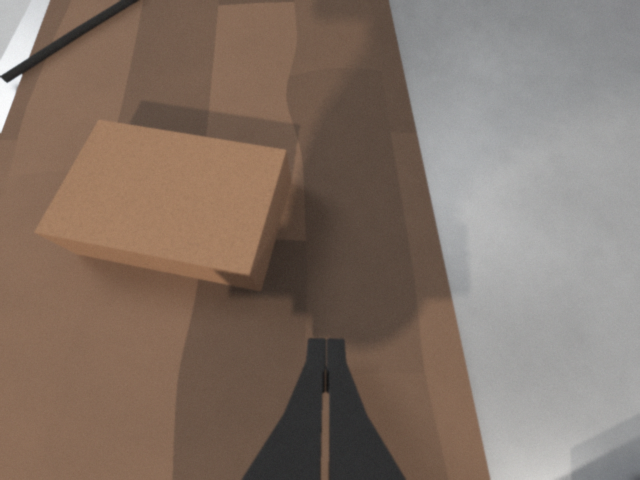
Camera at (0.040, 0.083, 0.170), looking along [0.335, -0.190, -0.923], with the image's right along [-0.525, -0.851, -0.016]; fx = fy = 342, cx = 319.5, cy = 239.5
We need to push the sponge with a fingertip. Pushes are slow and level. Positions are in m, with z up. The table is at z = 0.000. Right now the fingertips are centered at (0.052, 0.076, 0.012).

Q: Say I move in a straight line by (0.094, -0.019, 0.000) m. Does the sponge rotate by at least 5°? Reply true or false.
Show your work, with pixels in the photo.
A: The push goes from (326, 349) to (263, 176).
In the photo, it goes mostly up.
The center of mass is at (178, 203).
The push's line passes right of the center of mass.
Pushing up, right of the center of mass, turns it counterclockwise.
Answer: true

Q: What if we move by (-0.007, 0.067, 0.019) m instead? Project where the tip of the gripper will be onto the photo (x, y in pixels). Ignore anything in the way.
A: (173, 469)

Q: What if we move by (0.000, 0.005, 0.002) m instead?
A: (316, 354)
